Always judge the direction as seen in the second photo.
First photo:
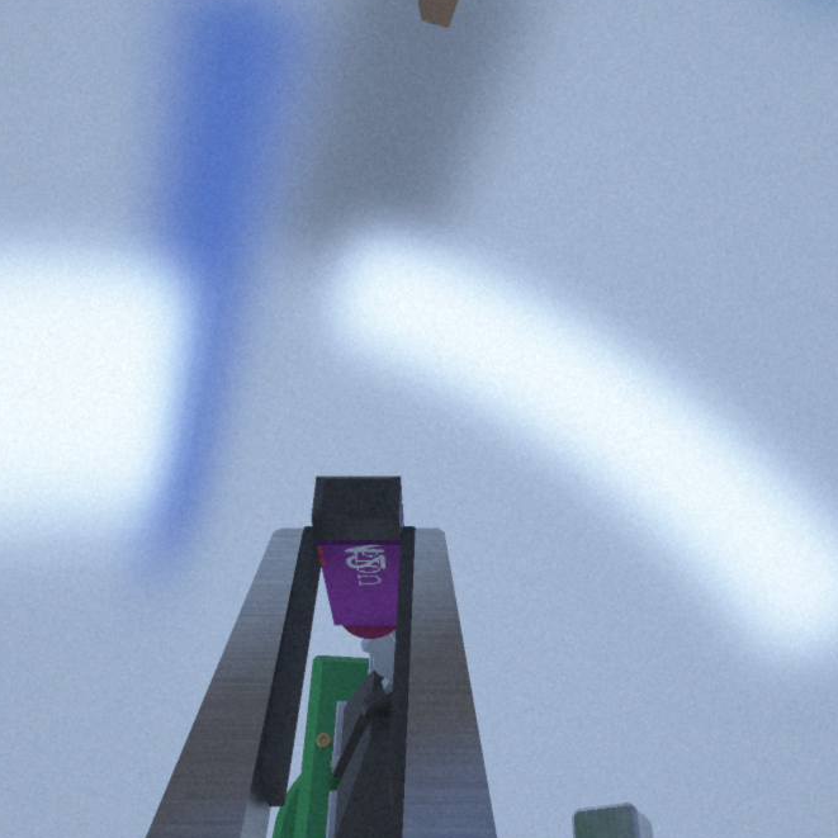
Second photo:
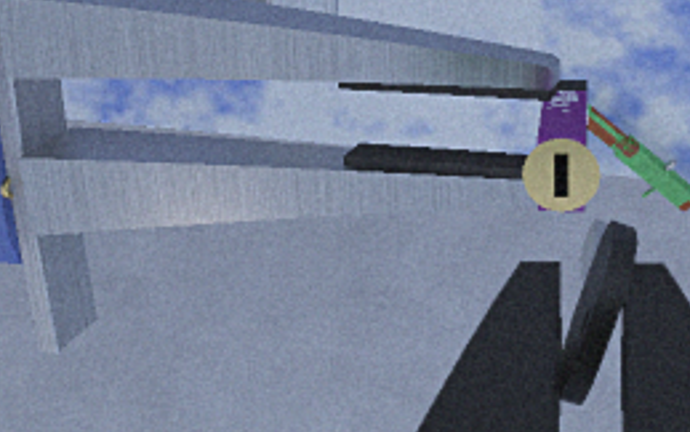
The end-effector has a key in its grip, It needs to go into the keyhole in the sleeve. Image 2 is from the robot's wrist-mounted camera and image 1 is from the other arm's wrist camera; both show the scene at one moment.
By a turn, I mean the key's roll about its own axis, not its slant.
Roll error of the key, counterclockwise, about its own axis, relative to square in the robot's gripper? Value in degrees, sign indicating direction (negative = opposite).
-19
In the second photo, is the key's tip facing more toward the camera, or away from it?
Away
